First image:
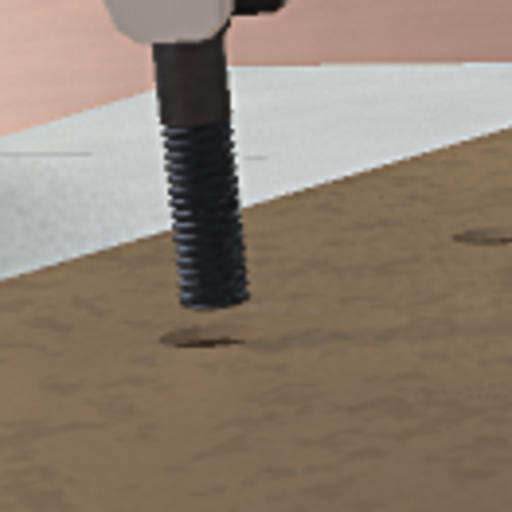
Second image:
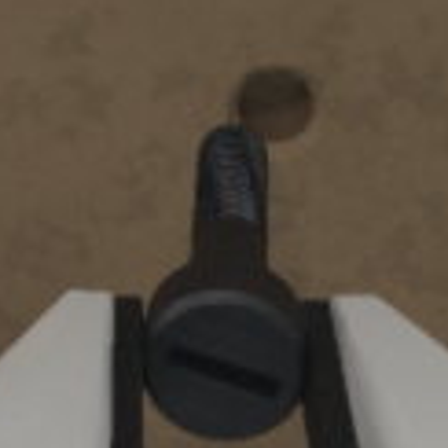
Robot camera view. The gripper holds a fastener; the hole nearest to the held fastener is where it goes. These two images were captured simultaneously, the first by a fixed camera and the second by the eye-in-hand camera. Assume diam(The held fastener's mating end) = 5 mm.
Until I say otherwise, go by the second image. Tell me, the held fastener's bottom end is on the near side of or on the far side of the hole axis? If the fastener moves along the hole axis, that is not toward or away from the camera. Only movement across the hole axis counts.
far side

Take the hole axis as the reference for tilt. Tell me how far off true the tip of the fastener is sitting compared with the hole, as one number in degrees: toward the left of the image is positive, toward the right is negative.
-4°

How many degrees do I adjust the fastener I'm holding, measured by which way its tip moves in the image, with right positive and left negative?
-4°
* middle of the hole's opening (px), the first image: (210, 336)
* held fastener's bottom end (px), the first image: (215, 300)
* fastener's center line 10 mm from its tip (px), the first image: (200, 157)
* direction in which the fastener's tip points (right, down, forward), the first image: [0.10, 0.96, 0.26]
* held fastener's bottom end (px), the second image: (233, 154)
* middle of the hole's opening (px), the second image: (276, 112)
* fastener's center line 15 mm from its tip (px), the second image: (228, 269)
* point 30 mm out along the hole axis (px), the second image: (318, 357)
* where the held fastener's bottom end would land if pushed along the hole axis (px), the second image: (230, 133)
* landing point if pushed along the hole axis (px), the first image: (219, 346)

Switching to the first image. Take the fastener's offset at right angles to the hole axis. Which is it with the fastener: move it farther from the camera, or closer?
Move it farther from the camera, 3.6 mm.

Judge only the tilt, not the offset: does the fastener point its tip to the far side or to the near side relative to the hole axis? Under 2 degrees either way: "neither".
far side

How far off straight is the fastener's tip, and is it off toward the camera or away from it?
4°, away from the camera
